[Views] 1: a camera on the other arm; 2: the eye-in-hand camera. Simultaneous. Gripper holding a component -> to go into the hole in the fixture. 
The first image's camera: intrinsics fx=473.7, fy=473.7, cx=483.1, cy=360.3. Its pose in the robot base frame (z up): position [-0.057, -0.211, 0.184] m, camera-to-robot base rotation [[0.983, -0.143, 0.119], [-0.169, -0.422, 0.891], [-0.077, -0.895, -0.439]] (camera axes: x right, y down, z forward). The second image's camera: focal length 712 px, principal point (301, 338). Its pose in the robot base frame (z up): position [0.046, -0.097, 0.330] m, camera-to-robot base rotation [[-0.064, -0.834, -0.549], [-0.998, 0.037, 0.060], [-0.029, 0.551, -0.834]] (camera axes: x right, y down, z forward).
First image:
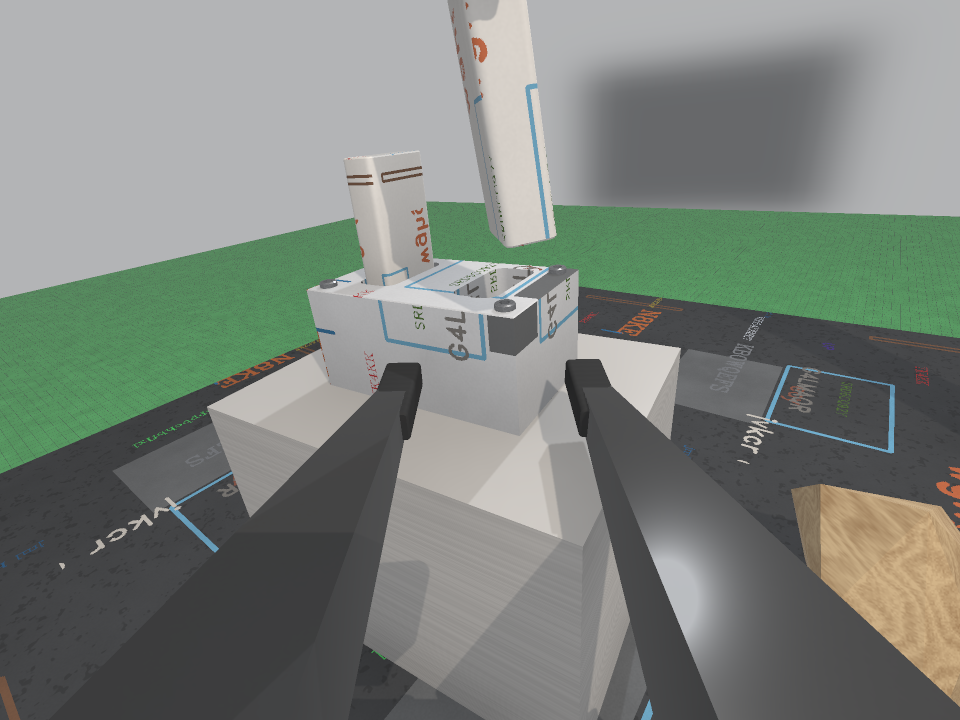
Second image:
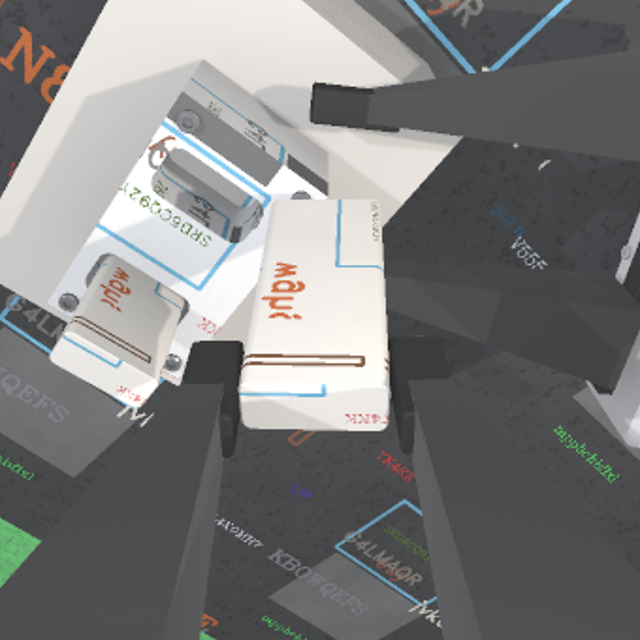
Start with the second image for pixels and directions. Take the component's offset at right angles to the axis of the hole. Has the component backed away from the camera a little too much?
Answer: No

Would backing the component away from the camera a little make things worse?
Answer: No

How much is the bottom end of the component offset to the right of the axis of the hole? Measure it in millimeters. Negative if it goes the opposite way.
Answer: 32

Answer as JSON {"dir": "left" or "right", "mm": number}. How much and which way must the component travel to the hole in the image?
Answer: {"dir": "left", "mm": 32}

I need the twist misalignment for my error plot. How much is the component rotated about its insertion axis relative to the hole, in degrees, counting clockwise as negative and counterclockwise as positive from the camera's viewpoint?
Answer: 38°

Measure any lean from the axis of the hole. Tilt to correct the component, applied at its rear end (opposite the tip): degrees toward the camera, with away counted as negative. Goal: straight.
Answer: 7°

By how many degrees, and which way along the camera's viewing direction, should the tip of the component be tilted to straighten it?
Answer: 7° away from the camera
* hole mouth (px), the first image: (495, 281)
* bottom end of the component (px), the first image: (520, 234)
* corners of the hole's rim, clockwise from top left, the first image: (448, 293), (497, 267), (537, 270), (493, 299)
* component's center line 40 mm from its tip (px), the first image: (490, 47)
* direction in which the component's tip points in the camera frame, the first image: [0.19, 0.89, 0.42]
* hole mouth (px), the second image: (207, 197)
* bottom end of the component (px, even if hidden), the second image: (326, 219)
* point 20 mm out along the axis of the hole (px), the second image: (197, 227)
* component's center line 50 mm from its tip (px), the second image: (318, 345)
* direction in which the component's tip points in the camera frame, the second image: [0.06, -0.64, 0.77]
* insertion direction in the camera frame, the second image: [0.03, -0.55, 0.83]
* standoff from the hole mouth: 22 mm
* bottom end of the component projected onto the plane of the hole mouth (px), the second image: (326, 187)
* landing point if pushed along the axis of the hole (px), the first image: (523, 315)
